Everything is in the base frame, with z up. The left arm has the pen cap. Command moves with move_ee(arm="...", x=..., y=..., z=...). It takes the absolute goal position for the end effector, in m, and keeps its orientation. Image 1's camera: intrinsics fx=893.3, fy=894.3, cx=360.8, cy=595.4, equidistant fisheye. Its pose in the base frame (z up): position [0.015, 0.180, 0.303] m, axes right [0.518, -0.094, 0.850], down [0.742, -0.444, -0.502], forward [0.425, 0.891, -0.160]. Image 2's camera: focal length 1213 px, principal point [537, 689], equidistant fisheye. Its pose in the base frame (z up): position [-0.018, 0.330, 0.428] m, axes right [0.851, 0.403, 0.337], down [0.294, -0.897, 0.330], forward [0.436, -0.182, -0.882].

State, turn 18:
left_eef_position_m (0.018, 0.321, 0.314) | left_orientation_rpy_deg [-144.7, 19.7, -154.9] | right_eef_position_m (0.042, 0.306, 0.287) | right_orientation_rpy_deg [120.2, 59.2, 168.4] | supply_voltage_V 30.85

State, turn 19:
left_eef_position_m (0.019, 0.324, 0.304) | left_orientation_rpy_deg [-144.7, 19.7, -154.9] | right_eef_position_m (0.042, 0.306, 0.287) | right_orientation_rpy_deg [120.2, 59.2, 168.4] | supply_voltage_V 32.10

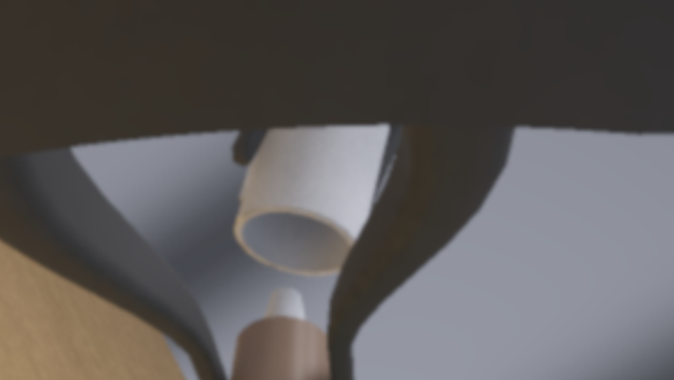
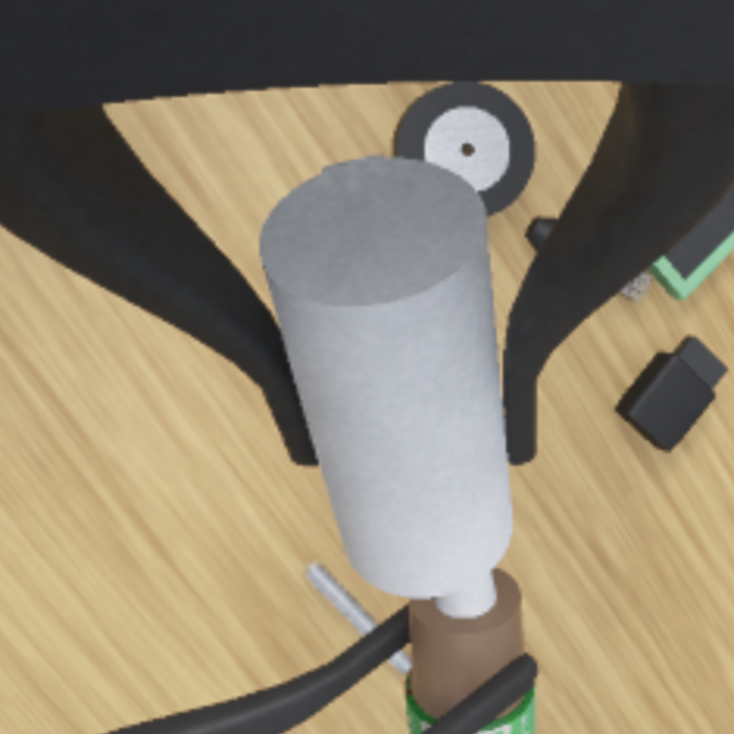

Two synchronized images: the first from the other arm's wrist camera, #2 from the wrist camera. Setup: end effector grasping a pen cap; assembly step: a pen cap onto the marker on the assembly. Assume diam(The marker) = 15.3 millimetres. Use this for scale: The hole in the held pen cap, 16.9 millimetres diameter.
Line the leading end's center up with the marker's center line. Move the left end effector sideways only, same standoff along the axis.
move_ee(arm="left", x=0.023, y=0.328, z=0.300)
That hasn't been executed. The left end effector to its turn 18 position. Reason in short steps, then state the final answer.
Now at (0.019, 0.324, 0.304)
Move by (-0.001, -0.003, 0.010)
x: 0.019 - 0.001 = 0.018
y: 0.324 - 0.003 = 0.321
z: 0.304 + 0.010 = 0.314
Final answer: move_ee(arm="left", x=0.018, y=0.321, z=0.314)
